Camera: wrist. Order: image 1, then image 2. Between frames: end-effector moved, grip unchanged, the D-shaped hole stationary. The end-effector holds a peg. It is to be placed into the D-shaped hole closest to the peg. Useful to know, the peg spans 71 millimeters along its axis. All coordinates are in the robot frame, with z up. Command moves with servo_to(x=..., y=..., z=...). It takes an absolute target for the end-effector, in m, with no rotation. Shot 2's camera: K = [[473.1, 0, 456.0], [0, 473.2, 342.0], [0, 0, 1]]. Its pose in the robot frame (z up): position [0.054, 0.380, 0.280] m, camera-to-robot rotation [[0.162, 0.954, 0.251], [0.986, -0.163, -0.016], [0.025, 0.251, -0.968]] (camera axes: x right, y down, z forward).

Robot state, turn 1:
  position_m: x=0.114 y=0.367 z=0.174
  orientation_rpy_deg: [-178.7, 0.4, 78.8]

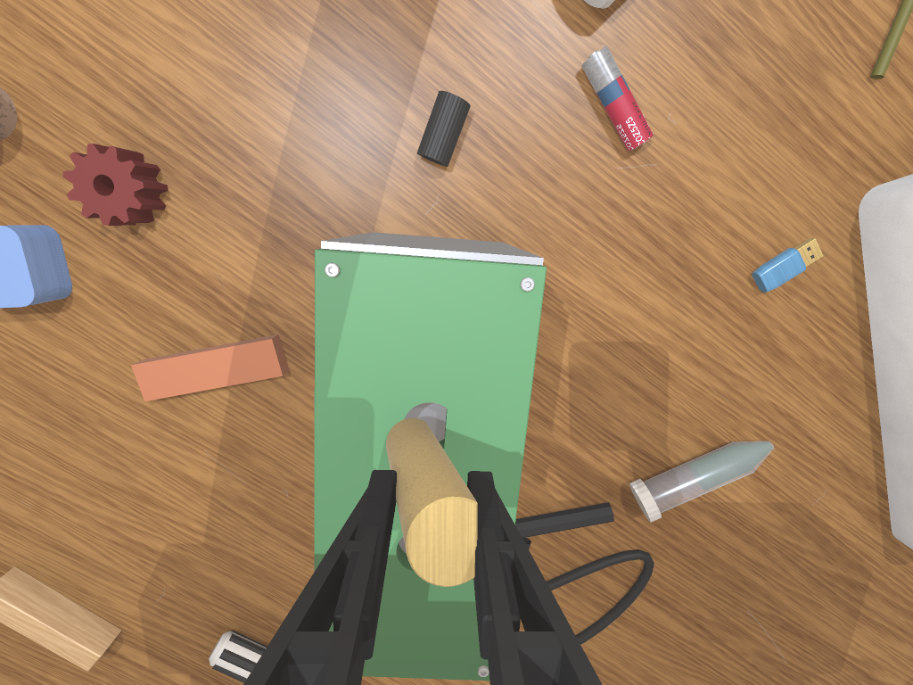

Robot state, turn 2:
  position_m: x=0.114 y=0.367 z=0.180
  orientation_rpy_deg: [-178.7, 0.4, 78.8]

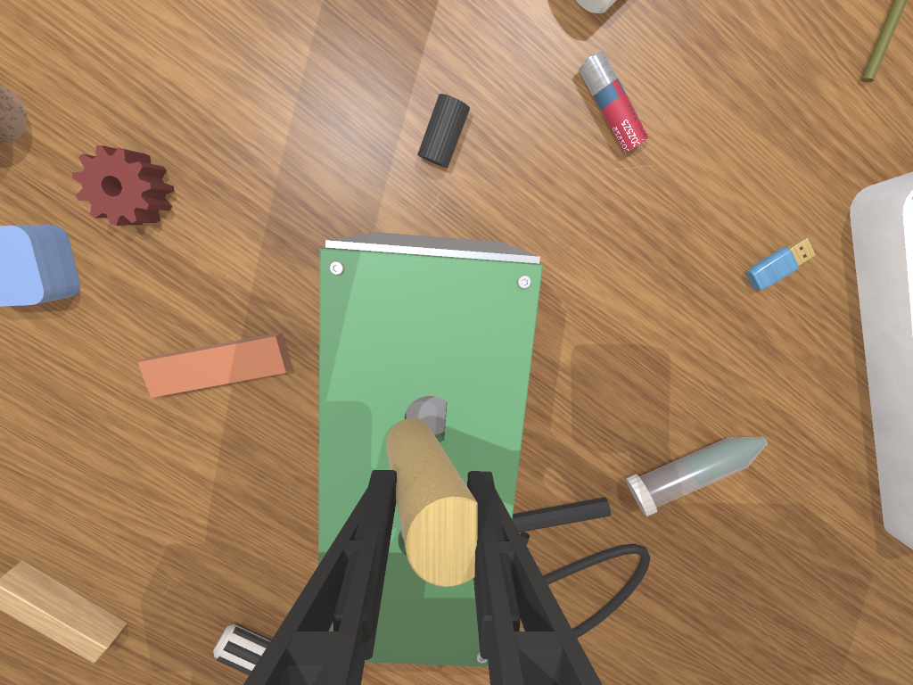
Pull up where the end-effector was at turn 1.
x=0.114 y=0.367 z=0.174
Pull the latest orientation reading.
[-178.7, 0.4, 78.8]
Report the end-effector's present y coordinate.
0.367
